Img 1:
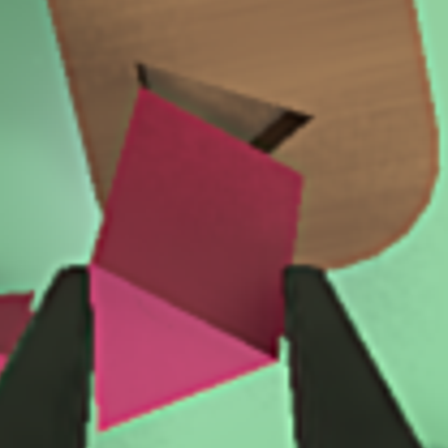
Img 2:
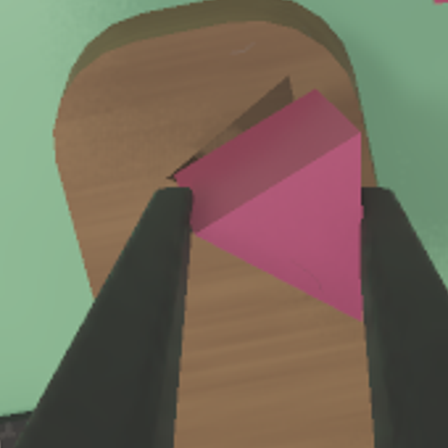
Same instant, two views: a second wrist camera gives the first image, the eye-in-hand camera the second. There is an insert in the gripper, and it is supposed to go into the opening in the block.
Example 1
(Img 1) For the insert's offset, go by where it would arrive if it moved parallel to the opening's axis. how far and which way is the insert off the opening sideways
1.2 mm left
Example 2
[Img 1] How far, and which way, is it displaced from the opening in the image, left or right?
1.2 mm left
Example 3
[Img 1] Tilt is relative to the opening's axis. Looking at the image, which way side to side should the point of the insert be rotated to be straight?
Left
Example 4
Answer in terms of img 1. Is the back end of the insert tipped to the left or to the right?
left
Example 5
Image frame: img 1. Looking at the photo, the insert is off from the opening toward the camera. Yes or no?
No
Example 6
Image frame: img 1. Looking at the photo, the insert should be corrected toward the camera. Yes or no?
Yes
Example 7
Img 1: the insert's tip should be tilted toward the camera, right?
no
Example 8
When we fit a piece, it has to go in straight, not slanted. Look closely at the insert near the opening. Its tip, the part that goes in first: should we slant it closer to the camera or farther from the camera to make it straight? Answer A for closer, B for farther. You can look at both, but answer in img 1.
B
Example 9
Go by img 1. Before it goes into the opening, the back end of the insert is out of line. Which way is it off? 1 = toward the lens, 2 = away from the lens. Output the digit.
2
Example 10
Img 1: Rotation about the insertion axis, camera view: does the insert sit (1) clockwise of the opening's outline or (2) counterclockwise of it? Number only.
1
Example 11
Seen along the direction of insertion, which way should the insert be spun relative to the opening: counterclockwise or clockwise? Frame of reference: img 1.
It should be spun counterclockwise.
